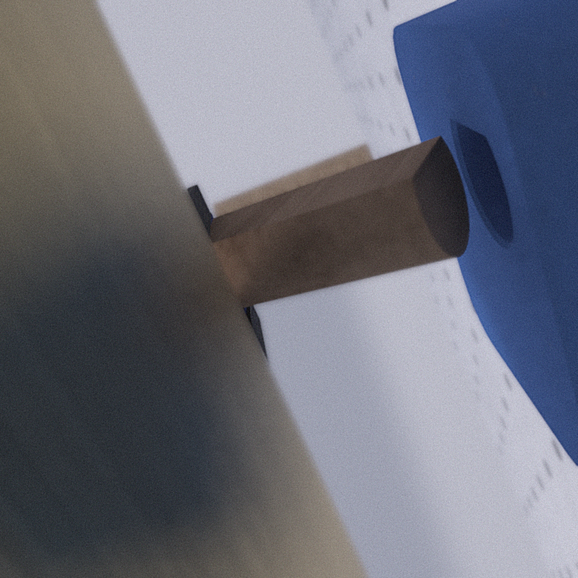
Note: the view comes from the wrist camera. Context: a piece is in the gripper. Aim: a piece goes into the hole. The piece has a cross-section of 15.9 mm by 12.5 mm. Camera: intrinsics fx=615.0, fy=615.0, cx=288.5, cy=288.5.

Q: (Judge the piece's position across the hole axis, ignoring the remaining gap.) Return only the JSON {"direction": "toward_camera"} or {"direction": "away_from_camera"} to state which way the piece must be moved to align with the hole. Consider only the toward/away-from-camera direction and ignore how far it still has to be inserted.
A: {"direction": "away_from_camera"}
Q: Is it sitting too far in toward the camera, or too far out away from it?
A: Too far in toward the camera
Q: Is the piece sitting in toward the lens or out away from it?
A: in
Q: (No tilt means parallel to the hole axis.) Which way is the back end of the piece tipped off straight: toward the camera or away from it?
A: The back end is tipped away from the camera.
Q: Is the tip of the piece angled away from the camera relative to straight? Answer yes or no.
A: no
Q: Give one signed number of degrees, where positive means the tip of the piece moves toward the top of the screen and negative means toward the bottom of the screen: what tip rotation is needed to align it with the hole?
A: 4
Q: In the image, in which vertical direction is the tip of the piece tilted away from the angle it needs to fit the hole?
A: Down
